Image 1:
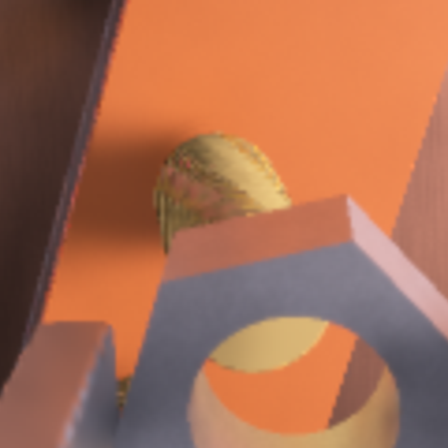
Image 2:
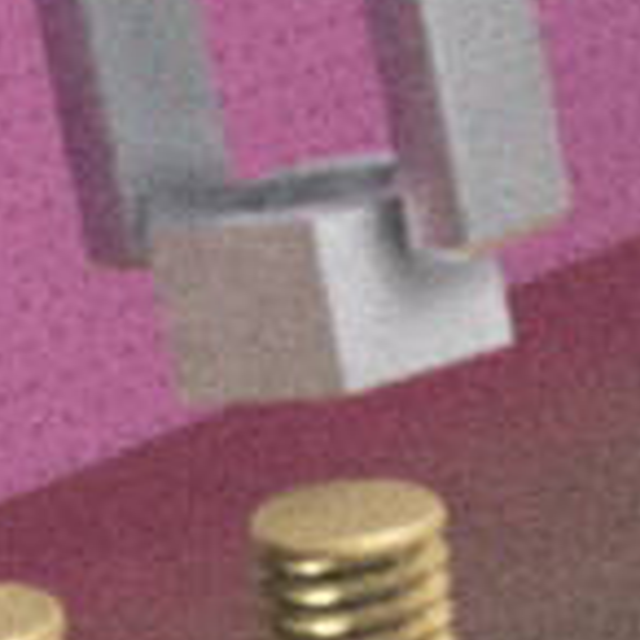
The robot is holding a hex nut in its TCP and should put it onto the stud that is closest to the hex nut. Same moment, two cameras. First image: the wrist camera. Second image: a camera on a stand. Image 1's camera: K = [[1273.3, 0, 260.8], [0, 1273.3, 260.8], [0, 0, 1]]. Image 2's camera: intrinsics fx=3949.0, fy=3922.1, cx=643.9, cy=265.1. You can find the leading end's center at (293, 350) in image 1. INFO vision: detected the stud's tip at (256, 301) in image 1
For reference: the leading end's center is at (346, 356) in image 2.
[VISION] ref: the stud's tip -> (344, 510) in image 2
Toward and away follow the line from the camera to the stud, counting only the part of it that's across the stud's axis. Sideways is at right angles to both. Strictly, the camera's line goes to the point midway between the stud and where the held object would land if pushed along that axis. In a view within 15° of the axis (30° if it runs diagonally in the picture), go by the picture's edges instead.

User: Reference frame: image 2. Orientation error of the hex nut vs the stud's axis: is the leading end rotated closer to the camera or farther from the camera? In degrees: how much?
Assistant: closer, 5.5 degrees
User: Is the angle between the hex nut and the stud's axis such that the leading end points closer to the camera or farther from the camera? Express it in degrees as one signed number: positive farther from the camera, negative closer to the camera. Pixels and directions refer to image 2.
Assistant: -5.5
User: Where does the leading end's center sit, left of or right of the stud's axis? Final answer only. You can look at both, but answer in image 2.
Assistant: right
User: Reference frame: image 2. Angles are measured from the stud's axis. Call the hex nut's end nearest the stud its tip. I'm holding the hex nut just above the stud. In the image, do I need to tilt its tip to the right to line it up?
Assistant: No
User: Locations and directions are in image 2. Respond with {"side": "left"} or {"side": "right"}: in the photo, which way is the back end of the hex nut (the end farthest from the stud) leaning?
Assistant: {"side": "left"}
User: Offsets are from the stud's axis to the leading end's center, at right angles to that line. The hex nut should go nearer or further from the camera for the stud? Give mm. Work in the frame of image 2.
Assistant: Further, 1.7 mm.
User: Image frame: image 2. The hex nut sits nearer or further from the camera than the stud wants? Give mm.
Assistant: Nearer, 1.7 mm.
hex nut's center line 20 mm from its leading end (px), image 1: (294, 414)
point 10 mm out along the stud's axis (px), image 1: (265, 324)
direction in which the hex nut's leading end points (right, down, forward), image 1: [0.02, -0.31, 0.95]
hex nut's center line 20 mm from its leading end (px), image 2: (313, 191)
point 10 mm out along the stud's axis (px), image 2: (338, 430)
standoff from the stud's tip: 19.6 mm
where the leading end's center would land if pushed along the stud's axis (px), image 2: (359, 513)
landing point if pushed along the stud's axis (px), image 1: (273, 301)
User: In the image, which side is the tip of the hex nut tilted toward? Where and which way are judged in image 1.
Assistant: Right
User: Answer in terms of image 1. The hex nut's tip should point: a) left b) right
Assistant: a
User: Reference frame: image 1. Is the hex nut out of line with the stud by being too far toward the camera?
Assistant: No
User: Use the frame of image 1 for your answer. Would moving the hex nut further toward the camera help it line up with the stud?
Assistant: Yes
